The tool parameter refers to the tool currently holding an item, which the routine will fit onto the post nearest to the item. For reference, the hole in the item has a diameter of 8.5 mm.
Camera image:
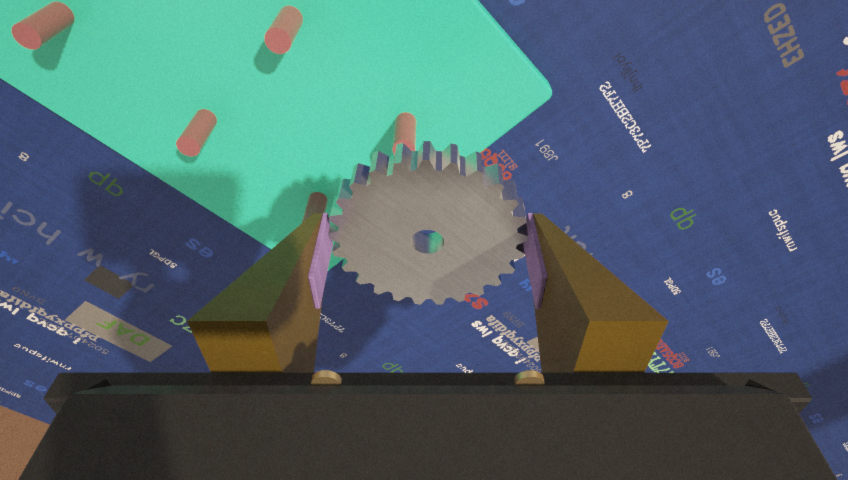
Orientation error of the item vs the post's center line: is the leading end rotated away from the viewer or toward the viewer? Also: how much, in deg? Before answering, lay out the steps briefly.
If it were straight, the item would be seen about 40° from end-on
It's seen about 42° from end-on
Its back end leans 42 - 40 = 2° away from the viewer, so its leading end points toward the viewer
So: Toward, 2°

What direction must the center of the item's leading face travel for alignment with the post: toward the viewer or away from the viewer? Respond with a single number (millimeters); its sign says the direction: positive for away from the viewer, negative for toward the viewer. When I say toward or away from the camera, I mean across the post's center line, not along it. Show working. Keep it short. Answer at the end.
Leading end at (428, 221), post at (404, 149)
Gap along the axis ≈ 54.6 mm
Pushed straight on, it lands at (428, 119)
Its miss has a component of 30.8 px toward the viewer
Scale that way ≈ 2.5 px/mm
Offset = 30.8 / 2.5 = 12.3 mm
So: 12.3

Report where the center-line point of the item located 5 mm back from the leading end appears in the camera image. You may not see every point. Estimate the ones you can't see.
(427, 234)

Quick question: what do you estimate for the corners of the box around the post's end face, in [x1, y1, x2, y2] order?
[392, 140, 415, 159]

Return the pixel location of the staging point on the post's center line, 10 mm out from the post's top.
(403, 165)

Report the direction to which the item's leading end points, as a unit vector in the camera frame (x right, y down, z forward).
[0.03, -0.69, 0.72]

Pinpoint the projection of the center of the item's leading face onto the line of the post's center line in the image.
(397, 254)
